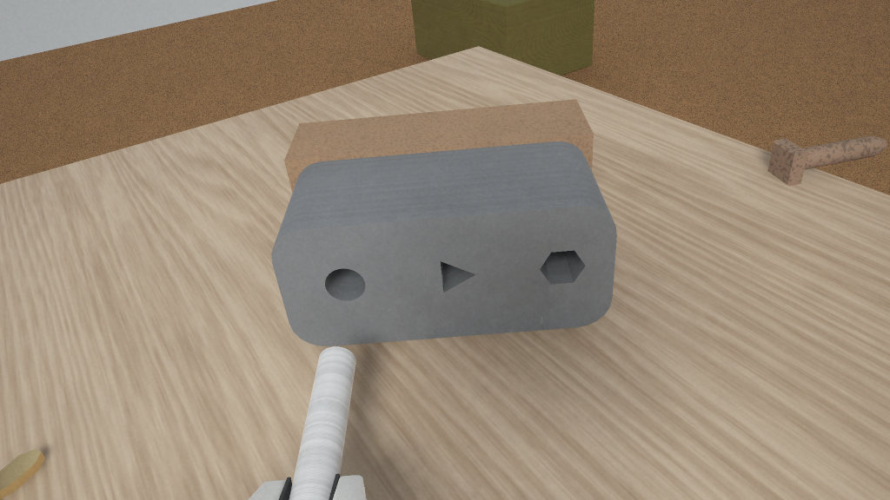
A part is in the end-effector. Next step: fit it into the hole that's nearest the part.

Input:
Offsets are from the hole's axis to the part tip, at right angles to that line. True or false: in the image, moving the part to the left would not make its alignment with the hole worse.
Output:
True
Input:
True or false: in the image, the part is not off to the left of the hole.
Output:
True
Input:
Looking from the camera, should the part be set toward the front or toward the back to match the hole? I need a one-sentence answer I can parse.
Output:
It should be set toward the front.
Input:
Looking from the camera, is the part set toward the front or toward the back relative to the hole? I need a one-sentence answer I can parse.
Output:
It is set toward the back.
